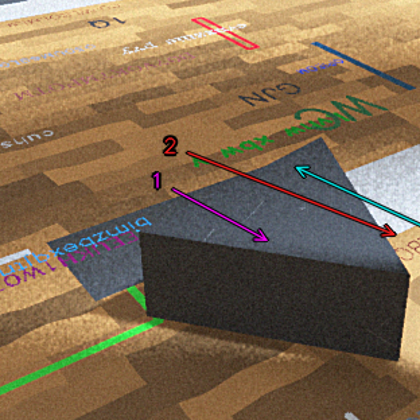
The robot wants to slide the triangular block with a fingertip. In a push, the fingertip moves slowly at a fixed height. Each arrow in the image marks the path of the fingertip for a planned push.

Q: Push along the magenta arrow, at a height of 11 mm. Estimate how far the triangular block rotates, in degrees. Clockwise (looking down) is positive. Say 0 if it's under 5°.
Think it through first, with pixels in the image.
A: The push goes from (173, 189) to (266, 239).
In the image, it goes mostly right.
The center of mass is at (289, 249). Projected to the push's height, it's at (288, 254).
The push's line passes through the center of mass.
Pushing right, through the center of mass, slides it with almost no turn.
Answer: 0
